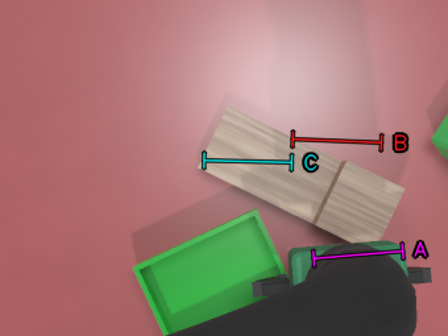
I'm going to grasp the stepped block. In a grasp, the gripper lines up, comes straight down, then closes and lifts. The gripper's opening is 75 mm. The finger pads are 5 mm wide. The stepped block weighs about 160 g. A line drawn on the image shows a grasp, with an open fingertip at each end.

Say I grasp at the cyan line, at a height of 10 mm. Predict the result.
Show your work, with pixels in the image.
Open fingertips: [204, 160] and [291, 162]
Way in: a finger hits the stepped block at [292, 166].
Answer: A finger hits the stepped block on the way in.
